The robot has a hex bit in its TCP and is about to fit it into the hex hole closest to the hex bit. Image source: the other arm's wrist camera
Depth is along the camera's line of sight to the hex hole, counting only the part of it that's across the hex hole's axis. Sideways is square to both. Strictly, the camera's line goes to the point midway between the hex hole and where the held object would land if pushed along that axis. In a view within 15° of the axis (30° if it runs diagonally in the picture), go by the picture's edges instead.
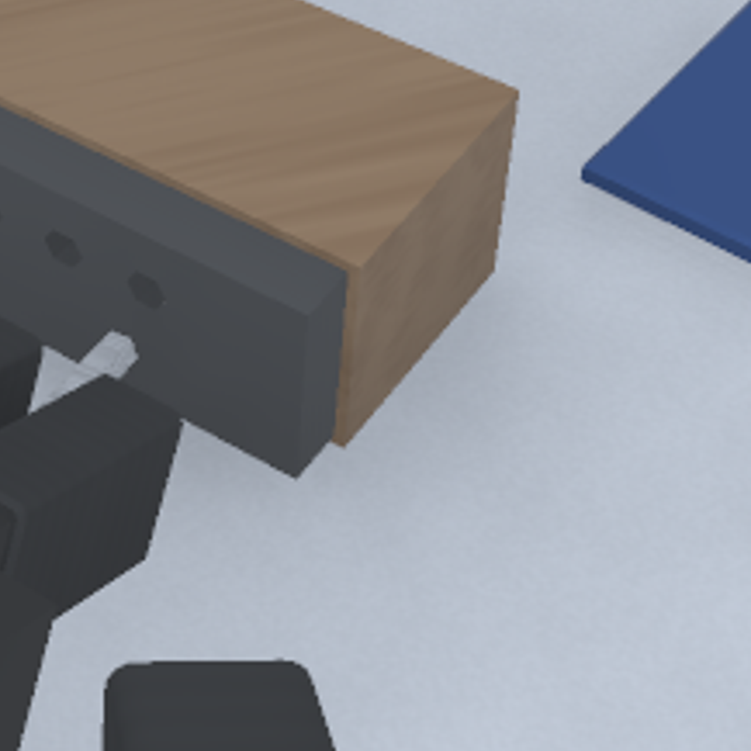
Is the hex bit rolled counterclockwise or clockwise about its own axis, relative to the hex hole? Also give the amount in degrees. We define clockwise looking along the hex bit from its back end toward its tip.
Hard to tell from this view: probably between 18° clockwise and 16° counterclockwise. I'd look again from closer, or from another side.
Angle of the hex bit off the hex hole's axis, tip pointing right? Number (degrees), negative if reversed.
0
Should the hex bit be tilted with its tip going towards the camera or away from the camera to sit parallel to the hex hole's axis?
Towards
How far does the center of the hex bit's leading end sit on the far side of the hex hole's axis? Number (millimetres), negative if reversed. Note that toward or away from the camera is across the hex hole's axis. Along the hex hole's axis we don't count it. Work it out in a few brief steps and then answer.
Tip at (119, 349), hex hole at (146, 290)
Gap along the axis ≈ 7.5 mm
Pushed straight in, it lands at (166, 300)
Its miss has a component of 7.0 px towards the camera
Scale that way ≈ 6.37 px/mm
Offset = 7.0 / 6.37 = 1.1 mm
Answer: -1.1
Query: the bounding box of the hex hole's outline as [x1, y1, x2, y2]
[127, 272, 165, 309]
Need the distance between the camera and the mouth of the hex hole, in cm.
23.4 cm
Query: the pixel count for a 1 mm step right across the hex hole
11.1
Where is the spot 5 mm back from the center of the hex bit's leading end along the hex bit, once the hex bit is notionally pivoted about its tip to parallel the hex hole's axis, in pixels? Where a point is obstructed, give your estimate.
(86, 383)
